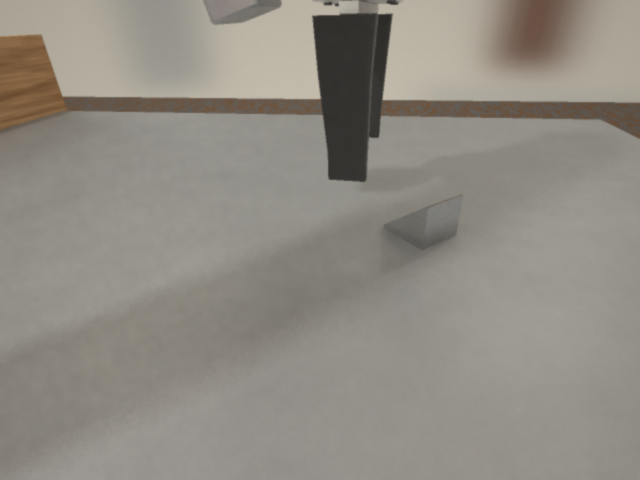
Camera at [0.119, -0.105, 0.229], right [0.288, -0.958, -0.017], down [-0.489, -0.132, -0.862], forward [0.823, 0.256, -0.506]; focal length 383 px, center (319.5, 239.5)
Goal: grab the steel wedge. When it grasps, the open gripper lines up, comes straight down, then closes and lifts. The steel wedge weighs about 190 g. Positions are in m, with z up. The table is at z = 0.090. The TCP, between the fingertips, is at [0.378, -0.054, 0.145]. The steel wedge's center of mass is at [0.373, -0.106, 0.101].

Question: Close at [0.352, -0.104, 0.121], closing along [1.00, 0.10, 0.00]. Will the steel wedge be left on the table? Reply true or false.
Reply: true
